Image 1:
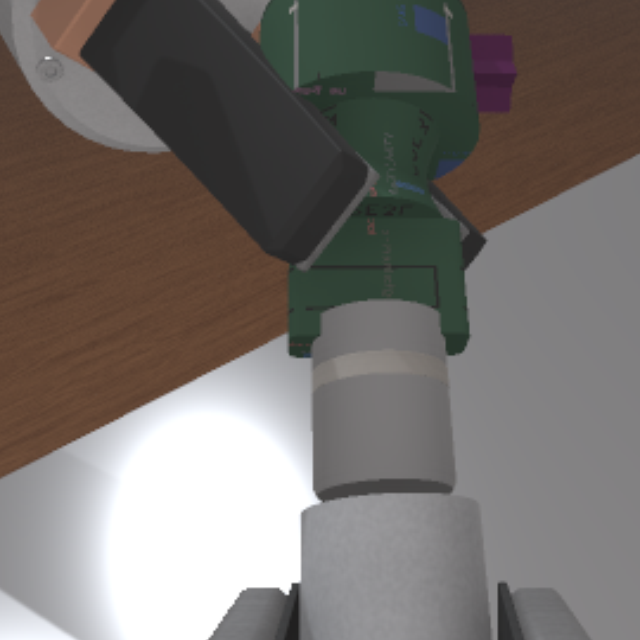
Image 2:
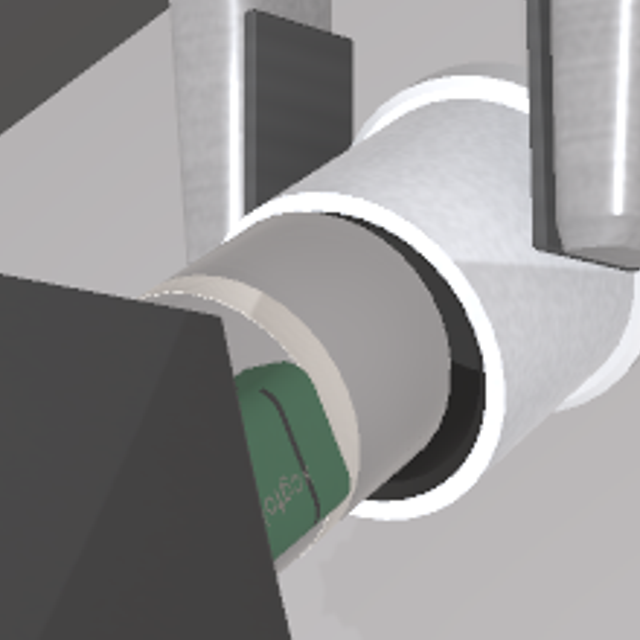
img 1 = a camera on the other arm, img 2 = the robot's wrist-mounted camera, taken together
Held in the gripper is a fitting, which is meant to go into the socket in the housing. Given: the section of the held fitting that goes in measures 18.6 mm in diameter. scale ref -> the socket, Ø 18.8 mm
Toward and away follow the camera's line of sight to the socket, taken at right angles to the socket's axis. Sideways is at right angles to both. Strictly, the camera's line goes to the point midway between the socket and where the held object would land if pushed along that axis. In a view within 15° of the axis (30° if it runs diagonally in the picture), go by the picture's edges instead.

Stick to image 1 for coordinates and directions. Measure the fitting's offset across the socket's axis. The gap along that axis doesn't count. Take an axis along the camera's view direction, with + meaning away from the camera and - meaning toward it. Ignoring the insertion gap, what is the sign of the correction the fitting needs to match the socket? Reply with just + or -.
+
